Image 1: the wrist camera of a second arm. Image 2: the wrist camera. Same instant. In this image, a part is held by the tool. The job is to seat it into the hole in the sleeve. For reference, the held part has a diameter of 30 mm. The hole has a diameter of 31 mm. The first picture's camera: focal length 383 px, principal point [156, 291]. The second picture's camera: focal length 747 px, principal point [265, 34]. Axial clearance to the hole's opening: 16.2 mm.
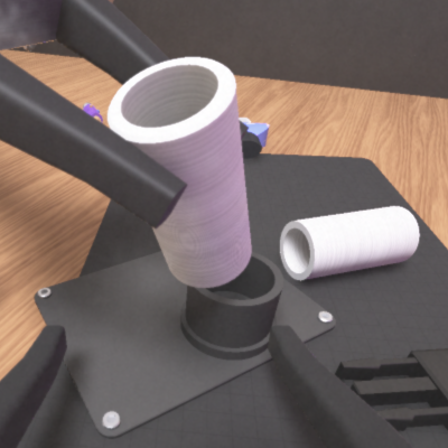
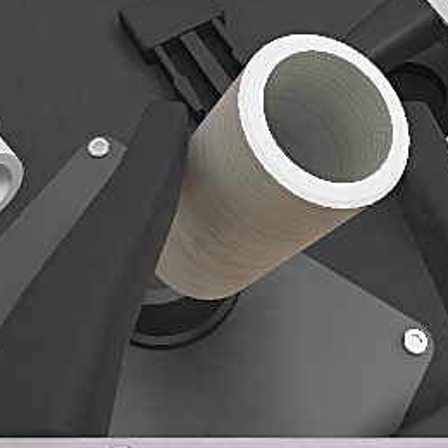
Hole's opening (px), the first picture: [235, 274]
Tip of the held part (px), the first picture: [208, 251]
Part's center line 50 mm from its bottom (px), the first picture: [177, 131]
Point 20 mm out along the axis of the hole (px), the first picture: [242, 230]
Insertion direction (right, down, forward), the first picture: [-0.01, 0.76, 0.65]
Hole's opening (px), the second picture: [156, 227]
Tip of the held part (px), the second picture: [205, 228]
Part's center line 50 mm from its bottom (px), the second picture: [302, 138]
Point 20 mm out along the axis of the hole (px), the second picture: [145, 188]
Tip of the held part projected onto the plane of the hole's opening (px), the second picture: [209, 258]
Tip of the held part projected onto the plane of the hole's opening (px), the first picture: [204, 287]
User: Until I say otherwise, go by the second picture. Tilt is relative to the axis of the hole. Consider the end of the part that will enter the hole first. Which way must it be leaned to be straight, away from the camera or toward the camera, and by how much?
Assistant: Toward the camera, 11.9°
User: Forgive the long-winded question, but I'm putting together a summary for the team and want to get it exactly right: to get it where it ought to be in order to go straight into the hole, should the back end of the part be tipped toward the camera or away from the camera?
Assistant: Away
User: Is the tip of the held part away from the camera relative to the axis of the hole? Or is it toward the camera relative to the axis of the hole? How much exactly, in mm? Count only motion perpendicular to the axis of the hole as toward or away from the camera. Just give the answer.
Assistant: Toward, 11 mm
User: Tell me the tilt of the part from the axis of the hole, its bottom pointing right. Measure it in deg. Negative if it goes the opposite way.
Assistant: -20.5
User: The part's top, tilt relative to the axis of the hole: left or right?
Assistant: Right
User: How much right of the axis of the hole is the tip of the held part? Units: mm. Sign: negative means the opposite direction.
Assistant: 11
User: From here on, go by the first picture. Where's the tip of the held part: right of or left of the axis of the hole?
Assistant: Left
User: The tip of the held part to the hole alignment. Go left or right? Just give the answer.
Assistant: Right
